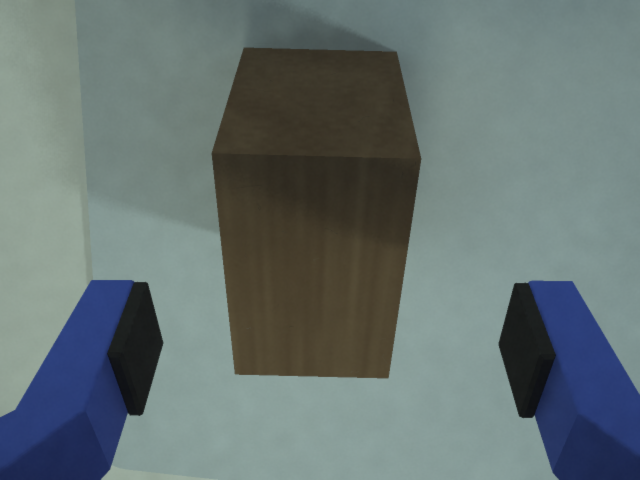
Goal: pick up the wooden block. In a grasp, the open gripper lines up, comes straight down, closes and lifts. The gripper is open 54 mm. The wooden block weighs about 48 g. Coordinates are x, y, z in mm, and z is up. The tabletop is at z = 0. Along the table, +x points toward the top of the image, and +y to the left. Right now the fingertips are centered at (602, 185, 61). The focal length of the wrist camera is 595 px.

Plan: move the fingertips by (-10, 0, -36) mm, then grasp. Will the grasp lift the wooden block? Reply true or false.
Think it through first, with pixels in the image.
Open fingertips: (201, 221) and (454, 221)
Their height above the table: 24 mm
Way in: clear.
The fingers overlap it by 20 mm from their tips.
Width at the pads: 32 mm
Once gripped, the pads press on it head-on.
Weight: about 48 g
Center of mass: (316, 212), 1 mm horizontally from the middle of where it's gripped
The pads can hold that.
Answer: true

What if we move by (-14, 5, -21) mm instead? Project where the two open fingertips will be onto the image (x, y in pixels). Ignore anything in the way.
(168, 286) and (442, 287)

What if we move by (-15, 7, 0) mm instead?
(131, 371) and (448, 373)
